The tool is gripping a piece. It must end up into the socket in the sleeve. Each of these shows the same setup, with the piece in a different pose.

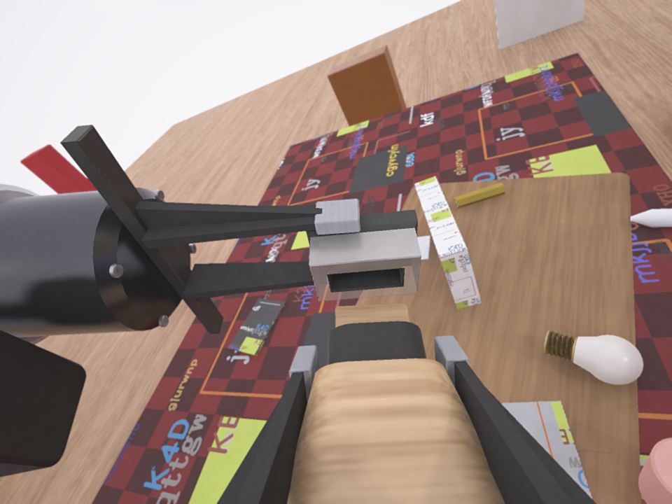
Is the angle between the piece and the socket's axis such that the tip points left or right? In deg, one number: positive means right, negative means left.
0

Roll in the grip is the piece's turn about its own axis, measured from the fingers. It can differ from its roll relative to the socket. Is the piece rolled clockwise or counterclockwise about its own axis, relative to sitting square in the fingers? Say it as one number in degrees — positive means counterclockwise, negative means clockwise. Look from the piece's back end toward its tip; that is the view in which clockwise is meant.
-4

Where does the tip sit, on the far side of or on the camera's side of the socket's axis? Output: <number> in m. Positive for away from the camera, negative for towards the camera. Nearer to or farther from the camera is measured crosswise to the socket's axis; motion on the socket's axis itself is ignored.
0.007

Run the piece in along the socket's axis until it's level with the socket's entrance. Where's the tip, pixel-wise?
(368, 291)

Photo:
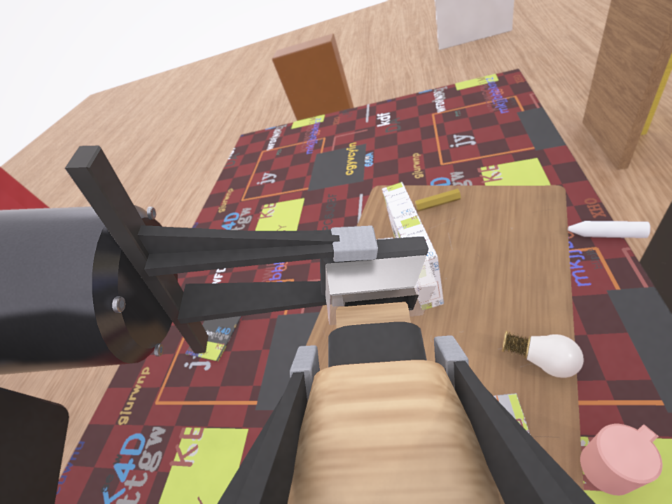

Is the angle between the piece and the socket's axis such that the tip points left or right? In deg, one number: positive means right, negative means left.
6

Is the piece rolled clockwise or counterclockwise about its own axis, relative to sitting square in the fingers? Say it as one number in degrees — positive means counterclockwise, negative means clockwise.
0

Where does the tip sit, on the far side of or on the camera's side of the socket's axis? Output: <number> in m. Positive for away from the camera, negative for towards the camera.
-0.004

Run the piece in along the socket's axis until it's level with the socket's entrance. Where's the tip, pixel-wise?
(370, 303)

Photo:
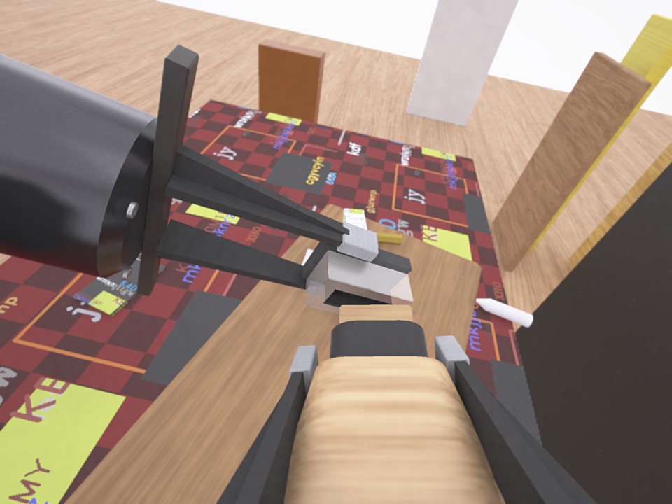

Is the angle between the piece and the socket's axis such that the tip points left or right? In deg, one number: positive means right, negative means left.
2

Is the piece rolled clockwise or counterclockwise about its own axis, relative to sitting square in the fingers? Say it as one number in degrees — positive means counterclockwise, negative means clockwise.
-4

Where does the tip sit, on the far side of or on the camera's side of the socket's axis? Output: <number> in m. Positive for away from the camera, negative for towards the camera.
-0.012

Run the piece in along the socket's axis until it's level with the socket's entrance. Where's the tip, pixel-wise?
(372, 286)

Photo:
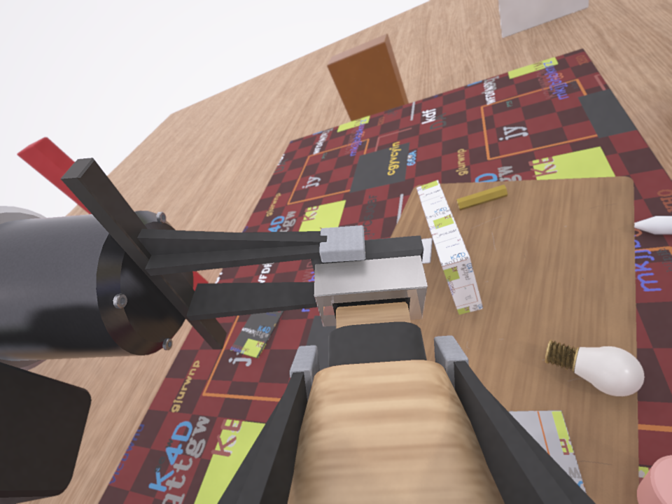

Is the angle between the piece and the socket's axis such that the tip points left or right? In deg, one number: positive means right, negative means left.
0

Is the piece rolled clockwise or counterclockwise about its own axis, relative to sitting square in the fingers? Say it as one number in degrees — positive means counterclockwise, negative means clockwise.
0

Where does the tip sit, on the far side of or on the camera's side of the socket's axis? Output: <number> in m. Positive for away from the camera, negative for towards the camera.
0.000

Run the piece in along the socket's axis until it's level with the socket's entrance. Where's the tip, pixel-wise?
(371, 308)

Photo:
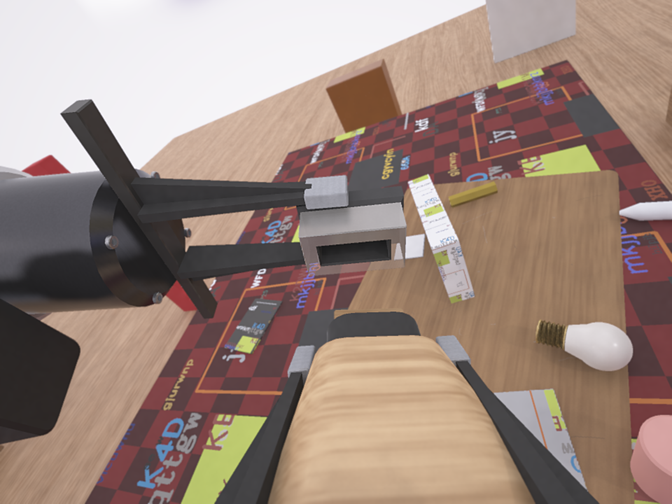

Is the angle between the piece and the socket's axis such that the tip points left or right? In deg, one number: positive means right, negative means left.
-2

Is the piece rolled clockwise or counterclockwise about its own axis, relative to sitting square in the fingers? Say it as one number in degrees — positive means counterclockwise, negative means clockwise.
-6

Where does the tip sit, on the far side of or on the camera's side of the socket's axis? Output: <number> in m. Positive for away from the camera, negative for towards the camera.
0.016

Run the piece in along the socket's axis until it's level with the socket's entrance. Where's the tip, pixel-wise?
(364, 280)

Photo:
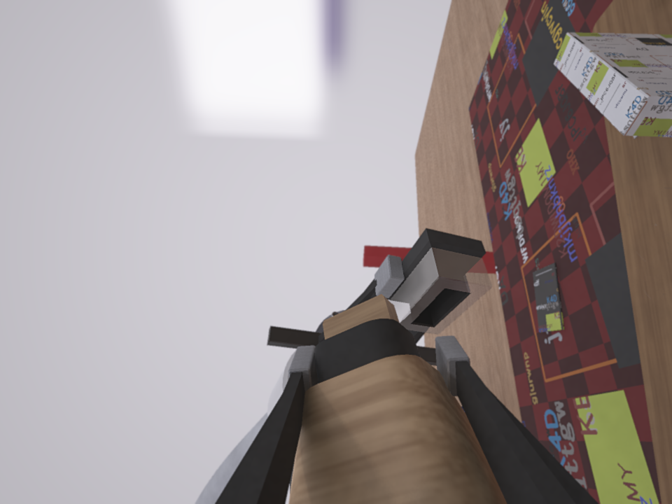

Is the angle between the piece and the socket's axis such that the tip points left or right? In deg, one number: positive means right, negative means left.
-9

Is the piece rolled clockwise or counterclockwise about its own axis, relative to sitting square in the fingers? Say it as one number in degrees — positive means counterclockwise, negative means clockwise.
25

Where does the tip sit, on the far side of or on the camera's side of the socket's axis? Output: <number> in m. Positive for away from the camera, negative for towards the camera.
-0.016

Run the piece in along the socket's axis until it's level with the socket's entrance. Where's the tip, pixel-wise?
(356, 297)
